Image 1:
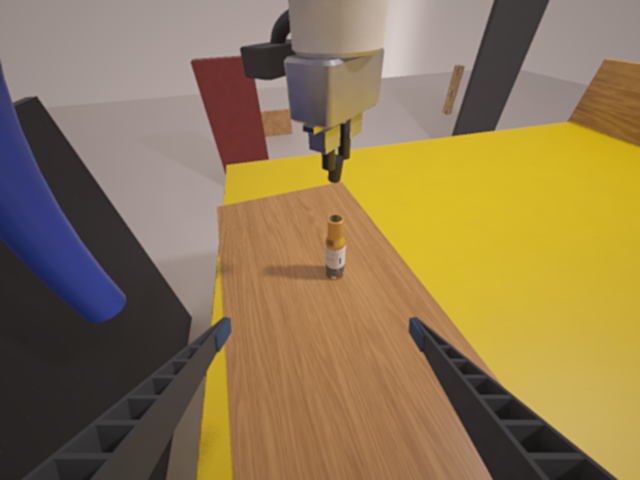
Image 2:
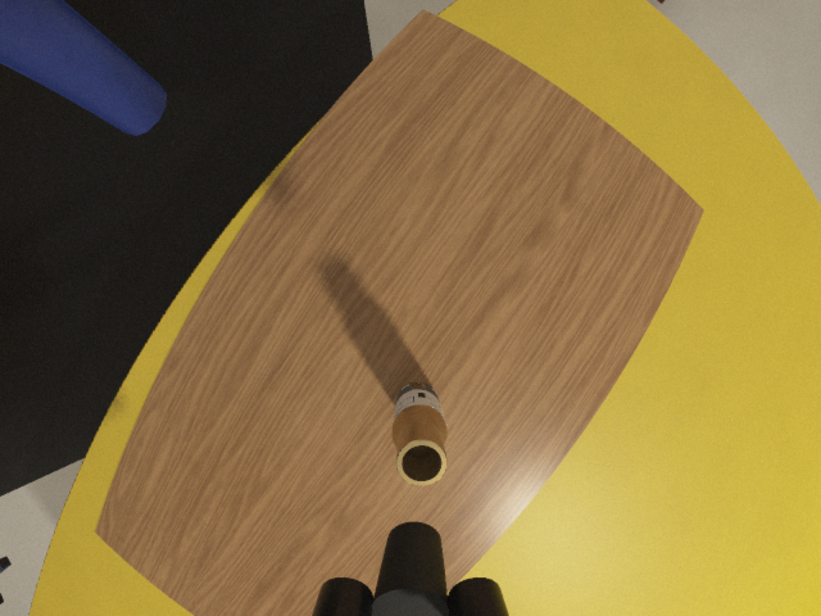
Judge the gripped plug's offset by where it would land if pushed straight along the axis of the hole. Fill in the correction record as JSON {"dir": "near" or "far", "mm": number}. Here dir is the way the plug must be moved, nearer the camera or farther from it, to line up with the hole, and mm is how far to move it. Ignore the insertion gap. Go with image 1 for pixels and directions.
{"dir": "far", "mm": 2.9}
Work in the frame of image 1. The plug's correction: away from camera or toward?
Away from the camera.
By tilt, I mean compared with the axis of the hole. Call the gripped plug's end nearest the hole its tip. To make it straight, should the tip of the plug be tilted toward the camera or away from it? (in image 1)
The tip should be tilted 6° toward the camera.
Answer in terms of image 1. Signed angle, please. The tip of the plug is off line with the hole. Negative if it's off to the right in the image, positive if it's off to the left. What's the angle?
4°
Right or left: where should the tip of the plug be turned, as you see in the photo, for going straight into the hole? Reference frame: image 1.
right
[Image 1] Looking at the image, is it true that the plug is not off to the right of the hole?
Yes
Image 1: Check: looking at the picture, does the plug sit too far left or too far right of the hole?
Too far left
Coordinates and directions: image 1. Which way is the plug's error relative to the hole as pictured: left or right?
Left
